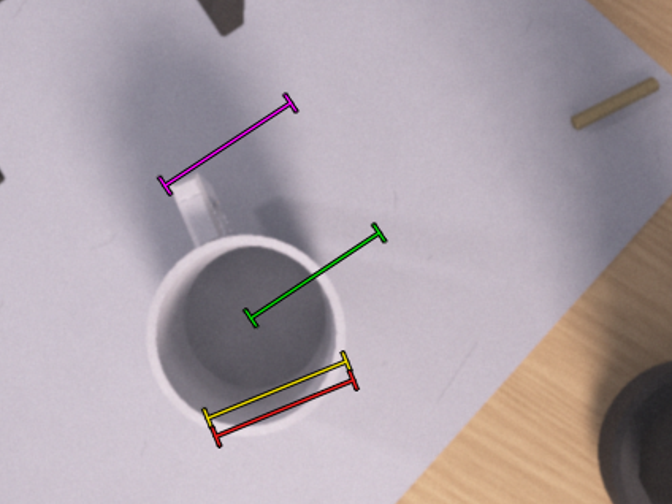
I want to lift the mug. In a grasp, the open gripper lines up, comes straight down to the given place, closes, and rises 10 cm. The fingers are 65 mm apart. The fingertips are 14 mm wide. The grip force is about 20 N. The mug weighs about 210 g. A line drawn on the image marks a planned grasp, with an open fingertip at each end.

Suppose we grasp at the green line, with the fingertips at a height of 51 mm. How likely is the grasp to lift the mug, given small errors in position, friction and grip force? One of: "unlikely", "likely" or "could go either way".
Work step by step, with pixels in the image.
Open fingertips: (250, 318) and (379, 232)
Way in: clear.
The fingers overlap it by 43 mm from their tips.
Width at the pads: 4 mm
Once gripped, the pads press on it head-on.
Weight: about 210 g
Center of mass: (246, 309), 34 mm horizontally from the middle of where it's gripped
The pads can hold that.
Answer: likely
